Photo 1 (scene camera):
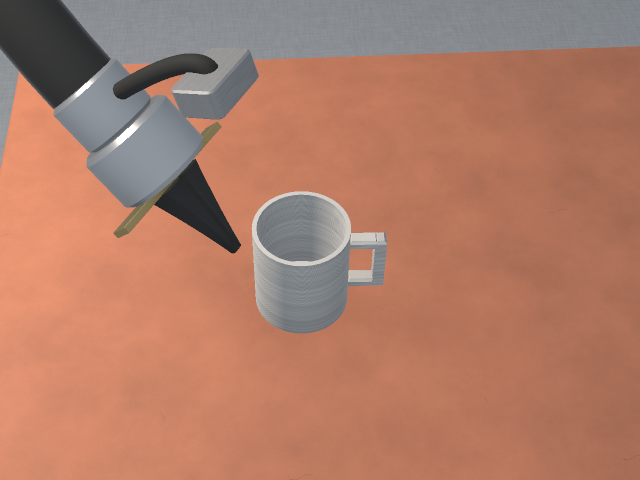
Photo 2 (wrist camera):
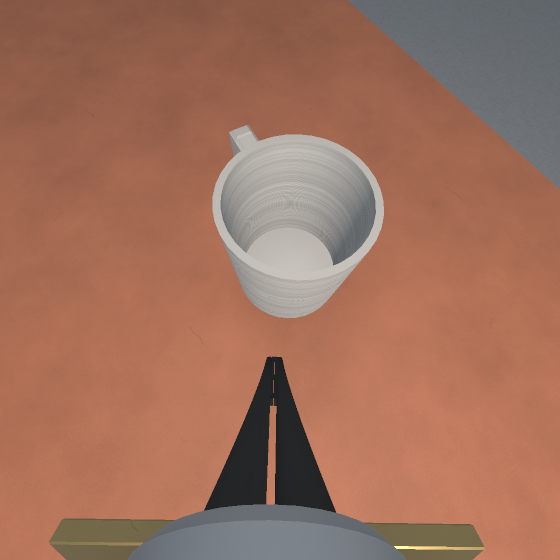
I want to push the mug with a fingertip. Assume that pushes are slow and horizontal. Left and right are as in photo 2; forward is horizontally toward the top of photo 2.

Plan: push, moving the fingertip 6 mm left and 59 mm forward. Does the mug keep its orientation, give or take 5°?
No

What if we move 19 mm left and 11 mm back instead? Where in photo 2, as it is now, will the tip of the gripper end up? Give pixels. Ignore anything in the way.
(242, 377)
